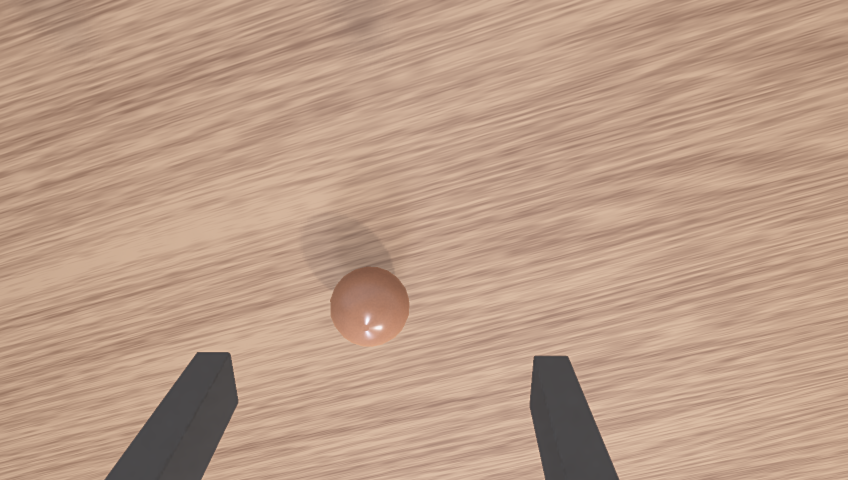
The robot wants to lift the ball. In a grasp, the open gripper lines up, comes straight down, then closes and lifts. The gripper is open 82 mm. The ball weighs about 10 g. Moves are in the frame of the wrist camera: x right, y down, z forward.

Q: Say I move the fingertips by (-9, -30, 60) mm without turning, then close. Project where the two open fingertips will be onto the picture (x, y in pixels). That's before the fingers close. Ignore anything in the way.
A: (262, 261) and (477, 262)

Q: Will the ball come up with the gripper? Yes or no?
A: No

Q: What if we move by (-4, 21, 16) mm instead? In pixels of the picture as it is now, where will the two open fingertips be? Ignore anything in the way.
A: (238, 434) and (507, 437)

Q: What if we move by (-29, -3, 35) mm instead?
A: (183, 344) and (425, 346)
